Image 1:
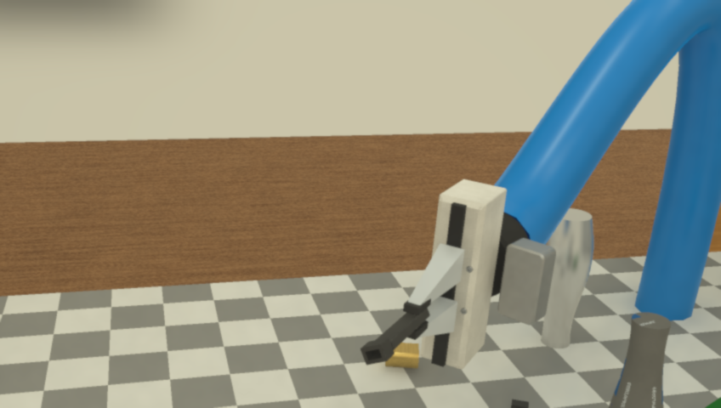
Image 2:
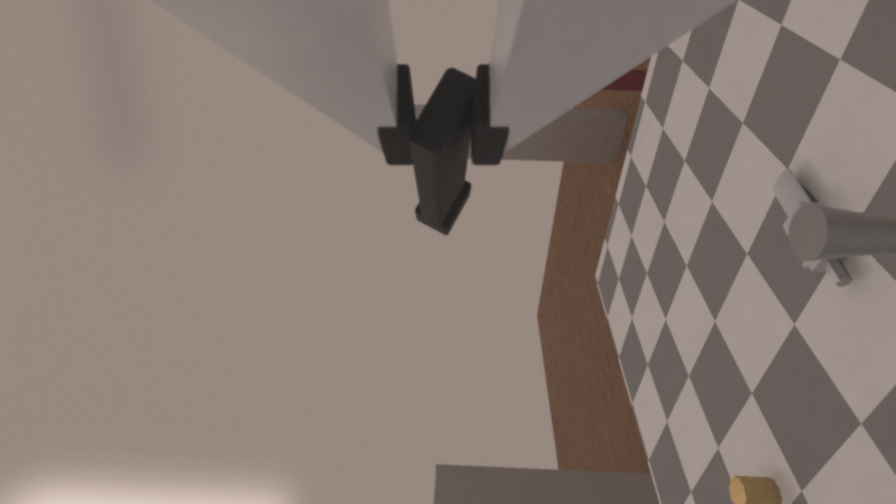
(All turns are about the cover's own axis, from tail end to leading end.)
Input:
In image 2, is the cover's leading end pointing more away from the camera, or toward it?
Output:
Away
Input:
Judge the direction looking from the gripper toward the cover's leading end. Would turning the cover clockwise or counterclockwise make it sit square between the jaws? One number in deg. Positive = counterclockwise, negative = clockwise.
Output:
+28
